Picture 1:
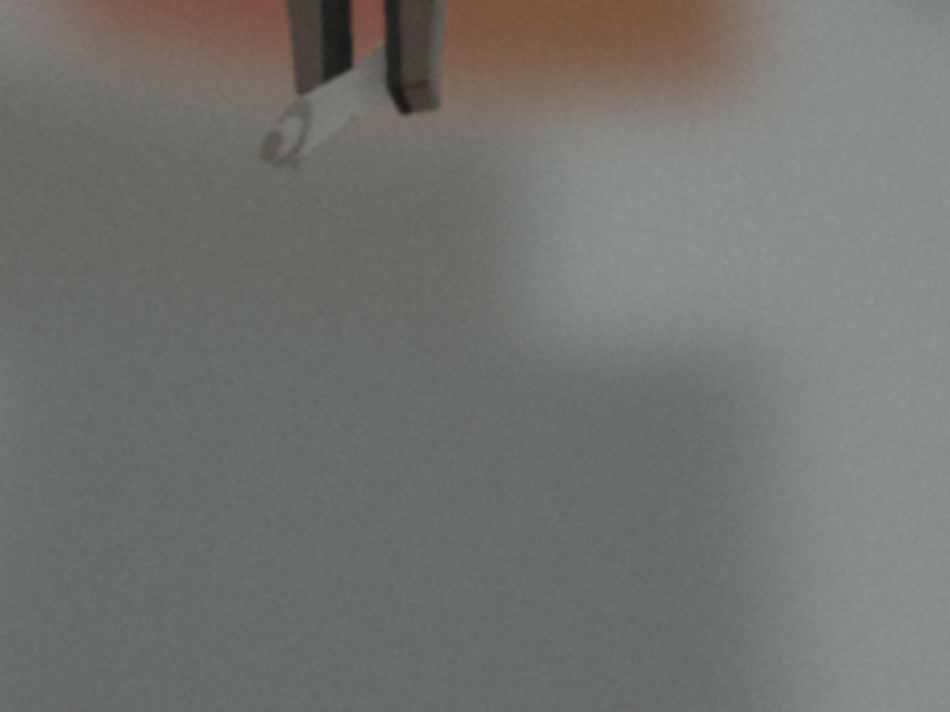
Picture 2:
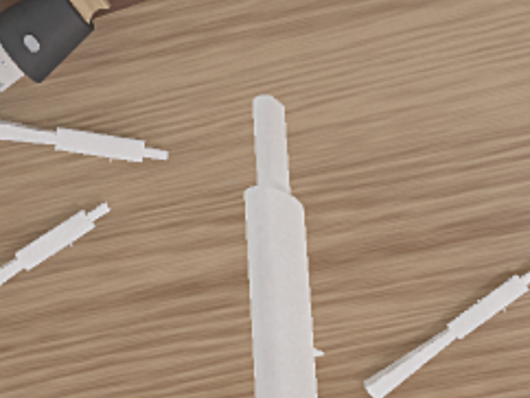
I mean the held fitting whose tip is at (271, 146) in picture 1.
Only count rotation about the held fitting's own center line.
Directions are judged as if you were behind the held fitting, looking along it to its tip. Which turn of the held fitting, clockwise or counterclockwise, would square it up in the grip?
clockwise
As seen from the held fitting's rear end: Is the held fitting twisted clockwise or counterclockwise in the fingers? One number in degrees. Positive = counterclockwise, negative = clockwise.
31.1
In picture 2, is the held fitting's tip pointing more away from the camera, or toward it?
away
